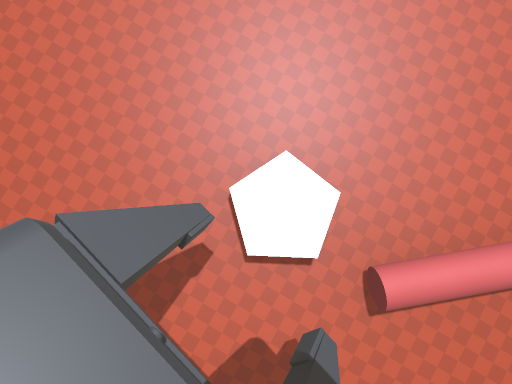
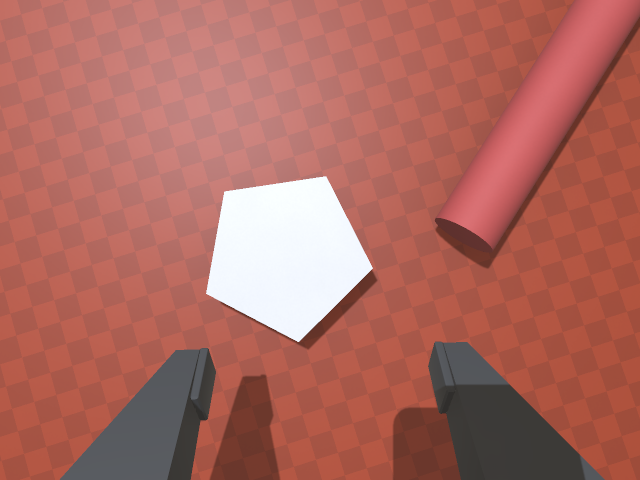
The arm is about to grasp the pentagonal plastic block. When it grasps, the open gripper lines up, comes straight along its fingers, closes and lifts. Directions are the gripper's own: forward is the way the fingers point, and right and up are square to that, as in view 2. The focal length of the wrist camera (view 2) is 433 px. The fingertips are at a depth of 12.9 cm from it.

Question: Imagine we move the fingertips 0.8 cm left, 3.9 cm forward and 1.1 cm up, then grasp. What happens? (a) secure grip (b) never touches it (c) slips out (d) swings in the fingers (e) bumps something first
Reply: b

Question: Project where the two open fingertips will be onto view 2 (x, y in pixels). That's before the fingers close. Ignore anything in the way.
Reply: (201, 244) and (388, 239)

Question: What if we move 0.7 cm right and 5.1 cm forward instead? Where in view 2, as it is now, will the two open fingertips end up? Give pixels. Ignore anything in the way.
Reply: (251, 243) and (420, 239)

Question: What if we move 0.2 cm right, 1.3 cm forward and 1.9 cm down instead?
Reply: (235, 357) and (421, 352)
